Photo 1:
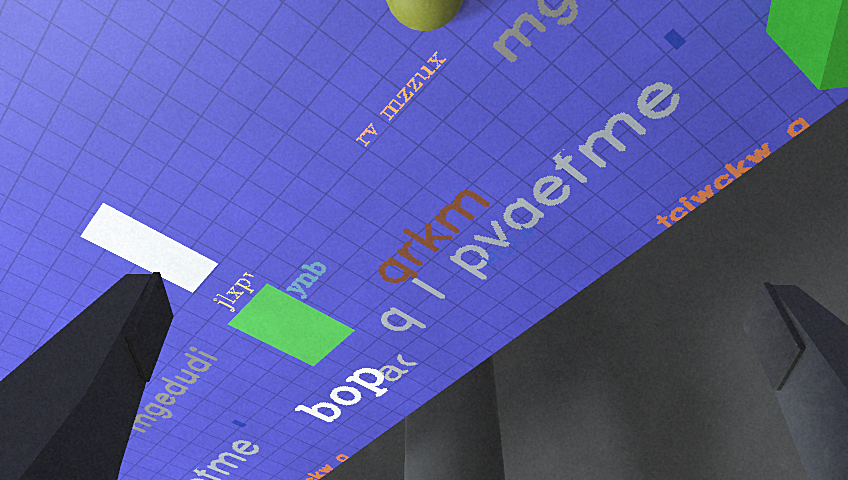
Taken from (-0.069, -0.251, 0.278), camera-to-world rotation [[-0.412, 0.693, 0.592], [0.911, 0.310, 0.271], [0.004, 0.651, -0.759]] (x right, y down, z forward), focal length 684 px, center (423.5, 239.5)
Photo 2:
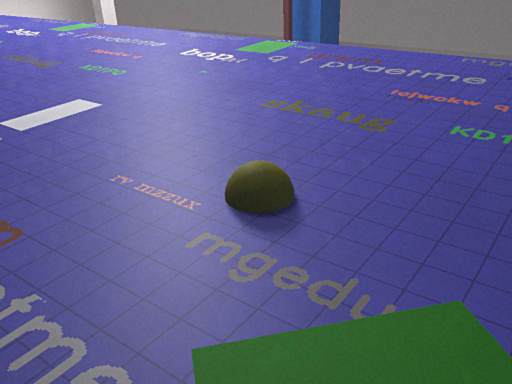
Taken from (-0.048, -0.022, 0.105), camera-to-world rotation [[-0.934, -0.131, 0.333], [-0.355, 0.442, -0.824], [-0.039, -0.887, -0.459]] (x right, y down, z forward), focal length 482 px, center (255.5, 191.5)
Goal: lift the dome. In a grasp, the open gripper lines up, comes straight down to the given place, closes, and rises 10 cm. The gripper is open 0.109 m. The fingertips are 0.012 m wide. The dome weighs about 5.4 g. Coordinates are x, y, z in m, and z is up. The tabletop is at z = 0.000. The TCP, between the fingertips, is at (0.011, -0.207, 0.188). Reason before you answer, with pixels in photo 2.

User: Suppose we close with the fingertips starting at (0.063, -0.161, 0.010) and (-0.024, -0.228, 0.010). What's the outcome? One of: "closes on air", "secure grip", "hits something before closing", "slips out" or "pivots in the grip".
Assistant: Open fingertips: (131, 211) and (372, 169)
Their height above the table: 0.010 m
Way in: clear.
The fingers overlap it by 0.005 m from their tips.
They meet a corner or a slope.
That's too steep for friction to hold.
Answer: slips out
